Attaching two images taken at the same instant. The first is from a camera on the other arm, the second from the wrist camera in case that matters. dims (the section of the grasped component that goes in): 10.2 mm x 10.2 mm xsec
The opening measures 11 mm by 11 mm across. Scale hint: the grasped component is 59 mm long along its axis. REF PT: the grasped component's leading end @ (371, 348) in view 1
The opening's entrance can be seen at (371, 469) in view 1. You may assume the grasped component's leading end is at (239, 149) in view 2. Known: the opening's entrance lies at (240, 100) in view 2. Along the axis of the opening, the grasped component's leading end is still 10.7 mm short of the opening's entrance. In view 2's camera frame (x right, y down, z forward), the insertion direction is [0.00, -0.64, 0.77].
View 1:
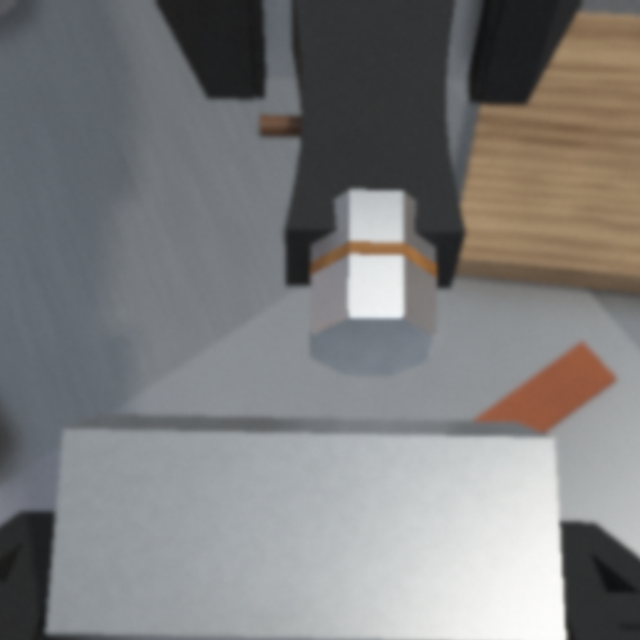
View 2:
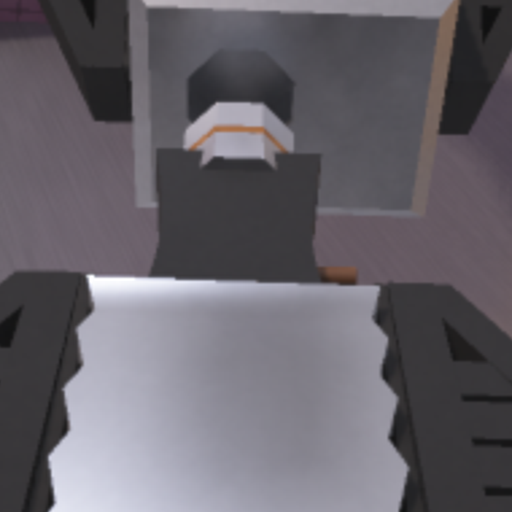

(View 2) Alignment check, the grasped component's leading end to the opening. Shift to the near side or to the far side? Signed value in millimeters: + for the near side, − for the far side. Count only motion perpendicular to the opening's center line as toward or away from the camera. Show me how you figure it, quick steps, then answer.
View 2: tip at (239, 149), opening at (240, 100)
View 1: tip at (371, 348), opening at (371, 469)
Let g be the gap along the axis, d the offset away from view 2's camera, and s the offset to the right in view 2
s ≈ 0.0 mm
In view 2 it looks 4.6 mm out along the axis: 0.43 g + 0.9 d = 4.6
In view 1 it looks 9.9 mm out along the axis: 0.93 g - 0.37 d + 0.03 s = 9.9
Solving: g = 10.7 mm, d = 0.0 mm
Answer: 0.0
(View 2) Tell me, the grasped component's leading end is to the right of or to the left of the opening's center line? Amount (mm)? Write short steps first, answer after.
Tip at (239, 149), opening at (240, 100)
Gap along the axis ≈ 10.7 mm
Pushed straight in, it lands at (240, 100)
Its miss has a component of 0.0 px right
Scale that way ≈ 9.59 px/mm
Offset = 0.0 / 9.59 = 0.0 mm
Answer: 0.0 mm
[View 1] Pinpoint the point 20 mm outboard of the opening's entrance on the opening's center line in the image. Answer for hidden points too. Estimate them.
(371, 248)
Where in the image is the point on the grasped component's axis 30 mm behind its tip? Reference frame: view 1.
(371, 44)
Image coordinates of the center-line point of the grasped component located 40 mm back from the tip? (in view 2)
(230, 432)
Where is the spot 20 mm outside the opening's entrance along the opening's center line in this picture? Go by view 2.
(237, 198)
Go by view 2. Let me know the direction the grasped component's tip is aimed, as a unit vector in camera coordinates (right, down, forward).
[0.00, -0.64, 0.77]
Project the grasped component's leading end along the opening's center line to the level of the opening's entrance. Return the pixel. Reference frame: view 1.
(371, 469)
